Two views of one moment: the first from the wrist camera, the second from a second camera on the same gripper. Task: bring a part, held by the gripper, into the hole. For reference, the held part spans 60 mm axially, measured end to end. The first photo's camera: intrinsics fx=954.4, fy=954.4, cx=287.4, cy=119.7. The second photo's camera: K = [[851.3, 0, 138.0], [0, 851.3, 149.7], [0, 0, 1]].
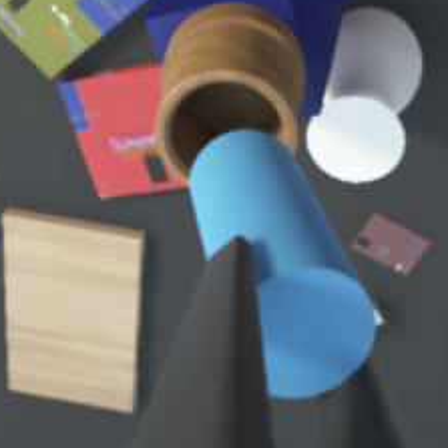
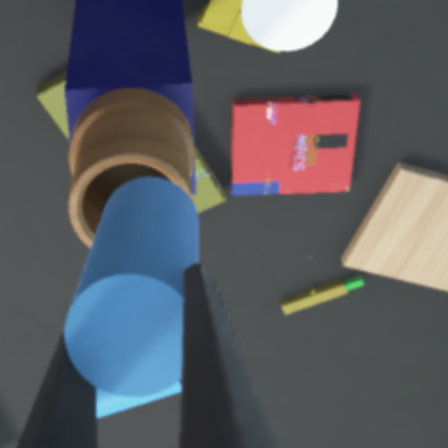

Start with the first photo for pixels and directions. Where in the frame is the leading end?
(244, 180)

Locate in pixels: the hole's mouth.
(226, 136)

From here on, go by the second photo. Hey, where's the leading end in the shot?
(150, 223)

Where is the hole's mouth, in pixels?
(131, 209)

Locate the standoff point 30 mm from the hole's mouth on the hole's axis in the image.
(130, 276)

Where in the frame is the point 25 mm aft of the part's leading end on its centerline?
(144, 261)

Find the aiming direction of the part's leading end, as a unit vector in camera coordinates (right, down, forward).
[0.07, -0.24, 0.97]

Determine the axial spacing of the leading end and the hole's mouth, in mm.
12.9 mm

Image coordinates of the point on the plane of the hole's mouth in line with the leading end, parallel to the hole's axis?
(149, 196)

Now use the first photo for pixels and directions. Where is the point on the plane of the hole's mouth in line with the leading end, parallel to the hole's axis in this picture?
(246, 152)

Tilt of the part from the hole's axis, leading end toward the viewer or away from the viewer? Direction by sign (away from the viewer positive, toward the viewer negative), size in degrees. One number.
7

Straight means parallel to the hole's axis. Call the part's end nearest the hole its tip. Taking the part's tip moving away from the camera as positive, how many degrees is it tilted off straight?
7°

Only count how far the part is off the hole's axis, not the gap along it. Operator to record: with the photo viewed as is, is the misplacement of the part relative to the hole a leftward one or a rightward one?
Rightward

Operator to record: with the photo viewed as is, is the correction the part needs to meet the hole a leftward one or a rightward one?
Leftward

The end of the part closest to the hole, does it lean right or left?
It leans left.

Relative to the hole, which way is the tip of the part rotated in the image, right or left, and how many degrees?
Left, 10 degrees

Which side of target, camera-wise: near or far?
Far.

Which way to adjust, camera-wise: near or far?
Near.

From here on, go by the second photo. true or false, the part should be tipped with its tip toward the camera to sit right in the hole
true

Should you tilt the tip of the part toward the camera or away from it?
toward
